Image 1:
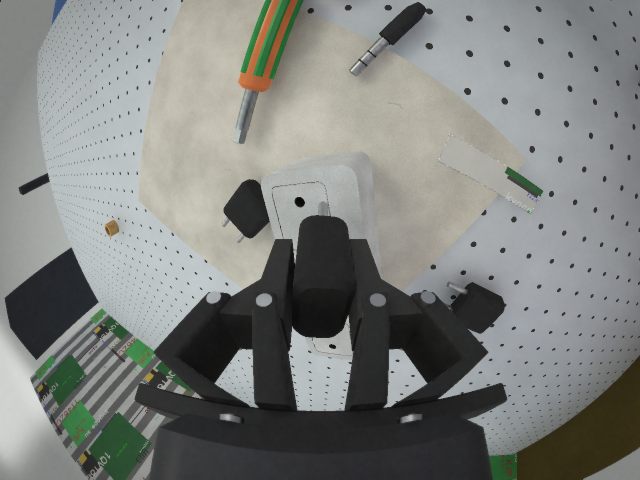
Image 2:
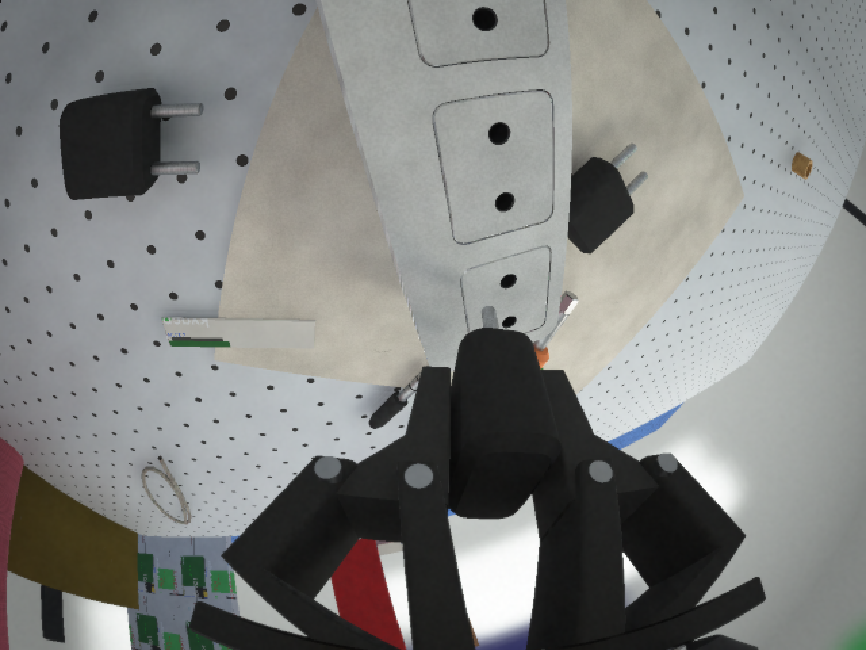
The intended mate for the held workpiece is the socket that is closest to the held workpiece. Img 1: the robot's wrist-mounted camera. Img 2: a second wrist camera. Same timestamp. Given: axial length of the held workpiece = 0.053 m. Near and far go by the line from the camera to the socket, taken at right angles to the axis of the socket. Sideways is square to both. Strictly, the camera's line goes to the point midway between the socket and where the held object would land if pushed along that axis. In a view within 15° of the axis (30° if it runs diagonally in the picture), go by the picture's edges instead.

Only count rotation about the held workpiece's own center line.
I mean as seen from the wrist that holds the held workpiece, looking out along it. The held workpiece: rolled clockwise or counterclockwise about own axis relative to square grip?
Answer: Clockwise
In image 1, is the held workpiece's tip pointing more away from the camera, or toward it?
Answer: Away
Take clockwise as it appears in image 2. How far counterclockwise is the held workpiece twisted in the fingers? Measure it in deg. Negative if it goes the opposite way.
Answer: -5.6
